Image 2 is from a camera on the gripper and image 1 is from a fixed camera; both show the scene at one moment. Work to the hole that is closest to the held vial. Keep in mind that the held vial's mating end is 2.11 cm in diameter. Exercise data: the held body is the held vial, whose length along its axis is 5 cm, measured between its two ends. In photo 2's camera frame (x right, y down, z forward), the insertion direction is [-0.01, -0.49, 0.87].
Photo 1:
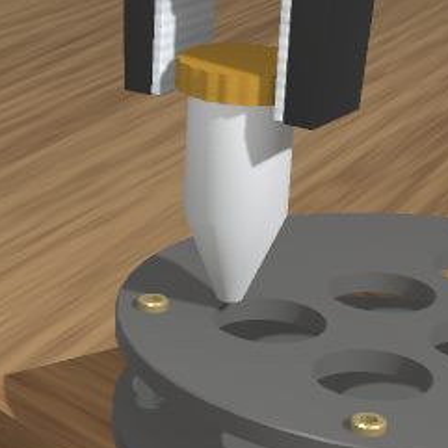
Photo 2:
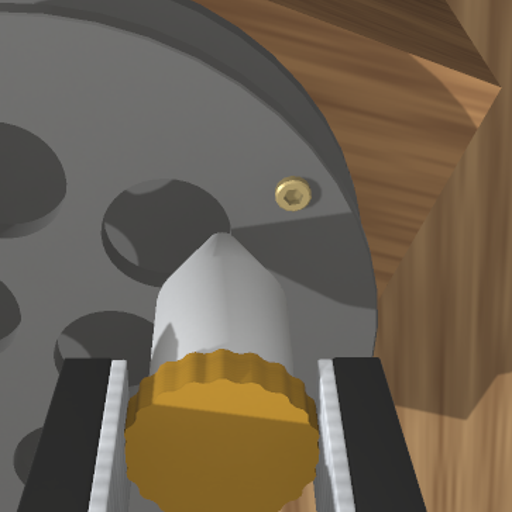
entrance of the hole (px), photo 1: (269, 320)
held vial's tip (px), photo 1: (229, 297)
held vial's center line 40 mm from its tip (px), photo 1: (241, 109)
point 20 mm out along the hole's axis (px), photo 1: (276, 227)
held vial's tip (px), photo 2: (222, 244)
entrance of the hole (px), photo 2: (166, 235)
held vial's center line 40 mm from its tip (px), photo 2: (221, 402)
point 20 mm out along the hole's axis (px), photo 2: (159, 302)
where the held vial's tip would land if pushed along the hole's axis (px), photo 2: (222, 238)
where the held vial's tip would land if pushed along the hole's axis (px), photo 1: (229, 307)

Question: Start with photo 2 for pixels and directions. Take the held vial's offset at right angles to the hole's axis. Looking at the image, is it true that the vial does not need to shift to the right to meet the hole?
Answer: Yes

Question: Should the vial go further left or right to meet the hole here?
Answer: left

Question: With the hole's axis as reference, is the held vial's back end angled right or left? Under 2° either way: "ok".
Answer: ok

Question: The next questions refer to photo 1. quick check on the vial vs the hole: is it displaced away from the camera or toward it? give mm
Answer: away from the camera, 5.4 mm
